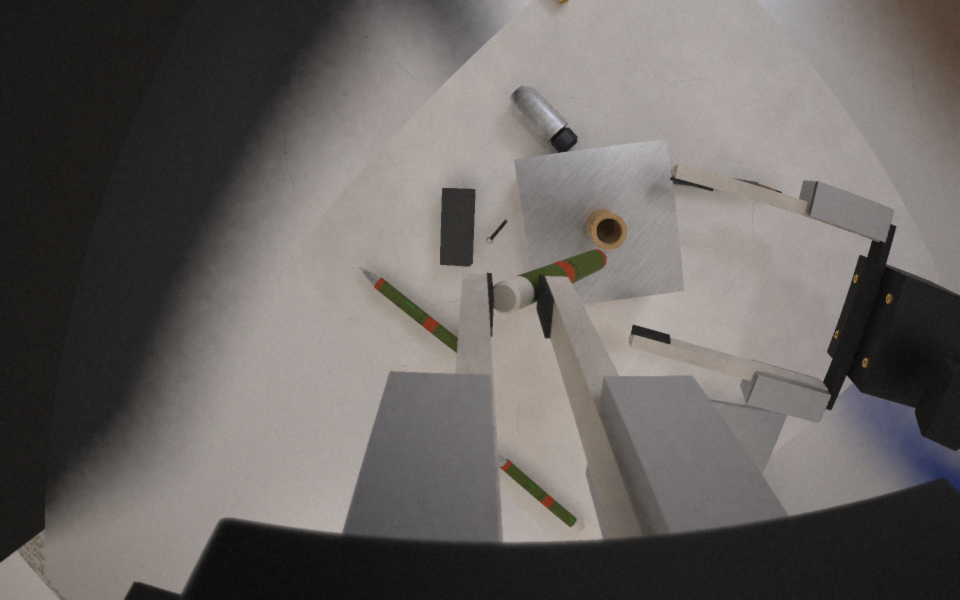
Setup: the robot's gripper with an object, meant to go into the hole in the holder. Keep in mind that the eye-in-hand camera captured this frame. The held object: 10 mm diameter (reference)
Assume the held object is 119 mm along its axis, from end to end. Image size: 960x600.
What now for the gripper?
Tilt the object's tail end 20 deg to the right, pivoting on its leading end. Move the object 12.2 mm toward the top of the picture. Then slide it straight in.

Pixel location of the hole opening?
[609, 231]

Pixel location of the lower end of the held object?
[607, 255]

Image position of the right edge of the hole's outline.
[621, 231]

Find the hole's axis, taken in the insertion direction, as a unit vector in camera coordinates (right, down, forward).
[0.16, -0.22, 0.96]

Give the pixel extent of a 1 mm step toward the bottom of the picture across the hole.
2.0

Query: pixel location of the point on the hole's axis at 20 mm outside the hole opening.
[613, 235]

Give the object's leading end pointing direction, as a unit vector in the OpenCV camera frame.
[0.49, -0.18, 0.85]

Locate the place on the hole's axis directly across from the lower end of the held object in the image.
[609, 231]

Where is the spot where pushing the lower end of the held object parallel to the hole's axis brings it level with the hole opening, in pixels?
[606, 254]
